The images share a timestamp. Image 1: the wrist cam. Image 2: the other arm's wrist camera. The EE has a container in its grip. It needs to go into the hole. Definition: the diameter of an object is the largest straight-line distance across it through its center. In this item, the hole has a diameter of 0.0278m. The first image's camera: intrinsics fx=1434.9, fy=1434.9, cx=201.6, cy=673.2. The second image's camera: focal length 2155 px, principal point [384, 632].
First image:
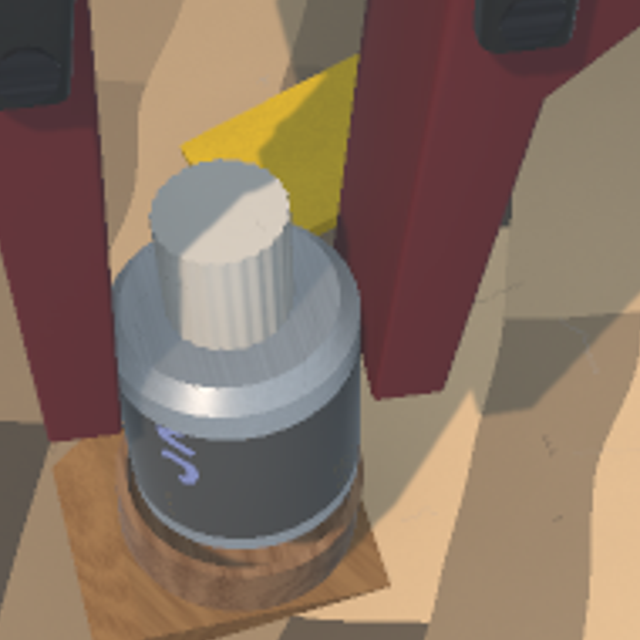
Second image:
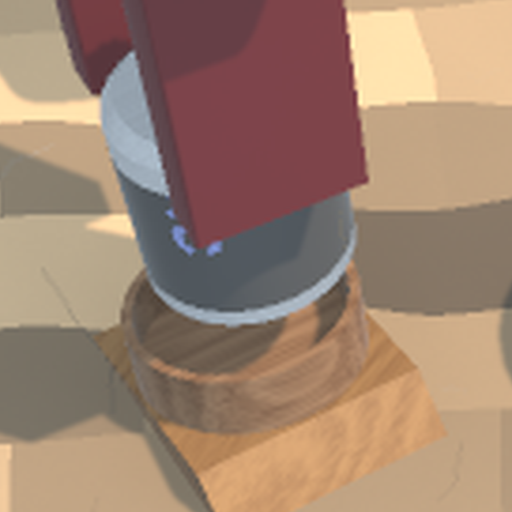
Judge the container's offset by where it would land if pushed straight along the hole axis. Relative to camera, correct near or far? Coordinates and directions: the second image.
Near

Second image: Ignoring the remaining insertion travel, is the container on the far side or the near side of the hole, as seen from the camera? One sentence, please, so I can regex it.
It is on the far side.

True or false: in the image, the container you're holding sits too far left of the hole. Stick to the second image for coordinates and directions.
False

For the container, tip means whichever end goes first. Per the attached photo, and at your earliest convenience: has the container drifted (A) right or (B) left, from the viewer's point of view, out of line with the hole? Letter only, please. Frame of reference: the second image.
A

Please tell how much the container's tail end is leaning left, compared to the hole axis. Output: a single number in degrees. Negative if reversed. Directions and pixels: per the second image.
1

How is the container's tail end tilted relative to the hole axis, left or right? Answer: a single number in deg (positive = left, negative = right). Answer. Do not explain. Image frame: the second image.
1

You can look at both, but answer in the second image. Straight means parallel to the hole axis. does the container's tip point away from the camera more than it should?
yes

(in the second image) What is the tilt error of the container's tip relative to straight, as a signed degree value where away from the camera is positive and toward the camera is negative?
+6°

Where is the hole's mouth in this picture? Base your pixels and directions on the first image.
[239, 468]

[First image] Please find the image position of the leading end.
[246, 463]

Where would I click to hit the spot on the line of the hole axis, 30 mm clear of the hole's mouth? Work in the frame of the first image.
[248, 308]

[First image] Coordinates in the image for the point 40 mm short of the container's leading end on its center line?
[219, 214]

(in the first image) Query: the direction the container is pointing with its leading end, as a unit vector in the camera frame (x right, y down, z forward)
[0.09, 0.45, 0.89]

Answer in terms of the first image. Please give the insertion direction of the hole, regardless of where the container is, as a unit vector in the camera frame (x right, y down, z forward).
[-0.01, 0.42, 0.91]

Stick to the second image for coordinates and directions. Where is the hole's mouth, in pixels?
[239, 299]

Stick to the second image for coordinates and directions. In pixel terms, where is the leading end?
[253, 256]

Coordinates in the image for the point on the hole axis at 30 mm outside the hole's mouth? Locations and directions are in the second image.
[195, 100]

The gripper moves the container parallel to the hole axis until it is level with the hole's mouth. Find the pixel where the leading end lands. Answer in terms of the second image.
[260, 290]

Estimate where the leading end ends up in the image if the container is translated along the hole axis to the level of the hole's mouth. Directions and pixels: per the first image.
[245, 487]
